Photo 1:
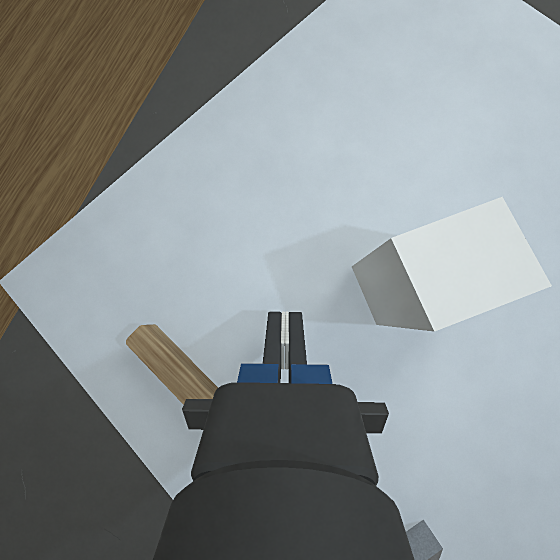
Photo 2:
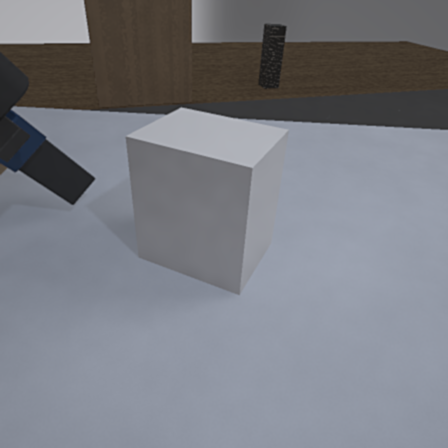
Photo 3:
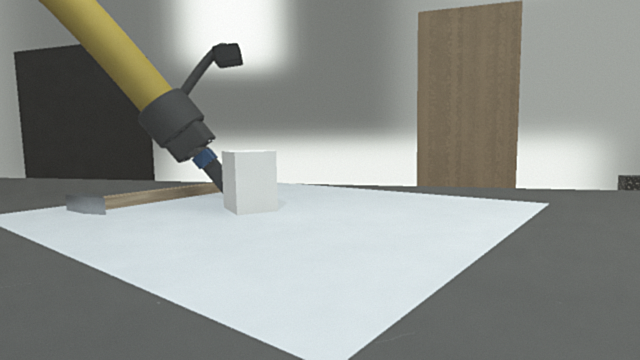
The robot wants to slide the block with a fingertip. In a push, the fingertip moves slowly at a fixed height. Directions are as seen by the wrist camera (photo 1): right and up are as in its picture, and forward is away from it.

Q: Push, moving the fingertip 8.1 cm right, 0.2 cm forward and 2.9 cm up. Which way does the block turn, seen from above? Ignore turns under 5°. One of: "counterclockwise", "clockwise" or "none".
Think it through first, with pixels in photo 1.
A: The push goes from [285, 324] to [395, 284].
In photo 1, it goes mostly right.
The center of mass is at [426, 273]. Projected to the push's height, it's at [409, 278].
The push's line passes through the center of mass.
Pushing right, through the center of mass, slides it with almost no turn.
Answer: none

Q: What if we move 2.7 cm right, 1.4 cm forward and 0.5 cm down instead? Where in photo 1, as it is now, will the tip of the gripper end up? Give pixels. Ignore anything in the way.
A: [319, 327]

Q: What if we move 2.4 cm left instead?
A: [251, 324]

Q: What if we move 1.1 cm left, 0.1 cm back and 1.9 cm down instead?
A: [270, 351]
